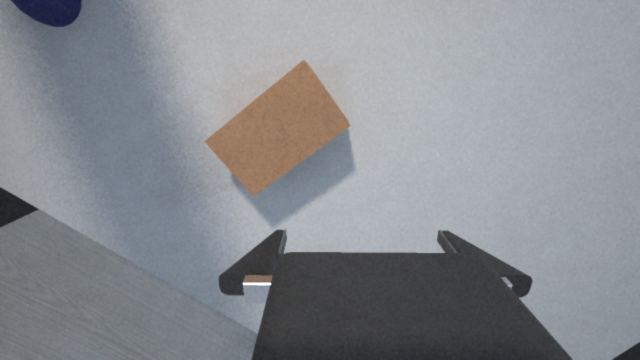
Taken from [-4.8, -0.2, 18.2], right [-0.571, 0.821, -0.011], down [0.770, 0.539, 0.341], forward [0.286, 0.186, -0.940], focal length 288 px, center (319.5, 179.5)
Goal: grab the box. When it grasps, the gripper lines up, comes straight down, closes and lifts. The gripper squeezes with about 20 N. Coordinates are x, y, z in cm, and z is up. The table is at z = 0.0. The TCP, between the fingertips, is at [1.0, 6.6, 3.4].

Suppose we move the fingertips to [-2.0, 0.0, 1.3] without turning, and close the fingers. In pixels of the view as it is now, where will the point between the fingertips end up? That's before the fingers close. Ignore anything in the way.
[299, 120]

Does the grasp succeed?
Yes.

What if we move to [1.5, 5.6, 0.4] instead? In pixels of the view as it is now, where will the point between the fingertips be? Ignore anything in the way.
[340, 208]

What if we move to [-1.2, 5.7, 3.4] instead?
[372, 197]

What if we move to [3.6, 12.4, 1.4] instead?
[400, 285]
